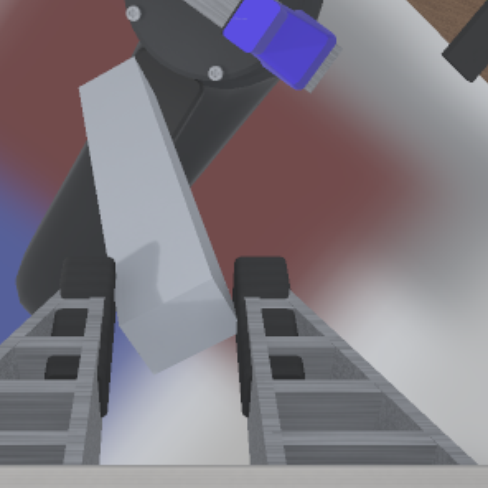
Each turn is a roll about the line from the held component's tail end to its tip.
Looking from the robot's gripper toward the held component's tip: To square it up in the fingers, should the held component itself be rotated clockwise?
yes
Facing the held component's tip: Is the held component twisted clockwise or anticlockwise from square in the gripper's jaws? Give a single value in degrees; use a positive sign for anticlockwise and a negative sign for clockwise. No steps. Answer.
-27
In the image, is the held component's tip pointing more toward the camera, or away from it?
away
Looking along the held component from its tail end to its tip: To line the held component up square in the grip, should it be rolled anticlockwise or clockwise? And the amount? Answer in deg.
clockwise, 27°
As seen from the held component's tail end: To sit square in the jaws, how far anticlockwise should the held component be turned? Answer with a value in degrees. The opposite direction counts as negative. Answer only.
-27
